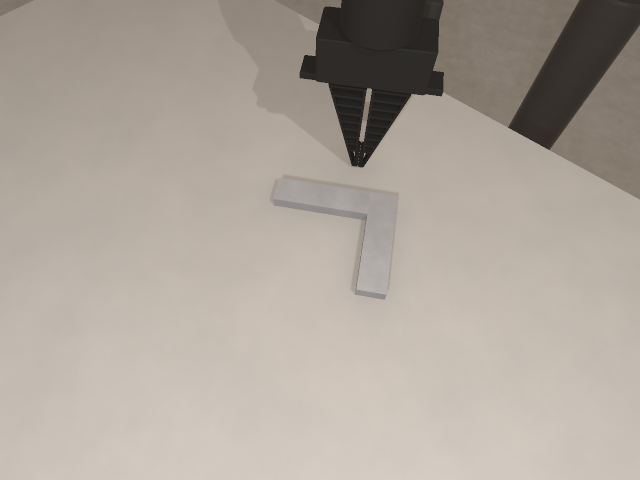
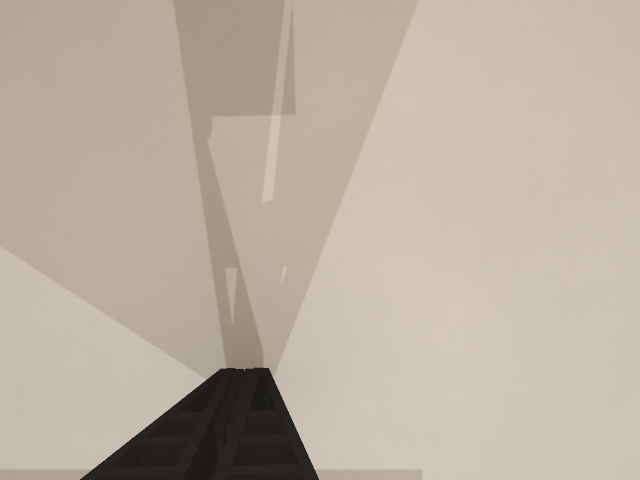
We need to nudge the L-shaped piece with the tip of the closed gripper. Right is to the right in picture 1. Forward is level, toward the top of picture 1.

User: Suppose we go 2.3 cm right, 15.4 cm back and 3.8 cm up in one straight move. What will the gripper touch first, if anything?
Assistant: Nothing
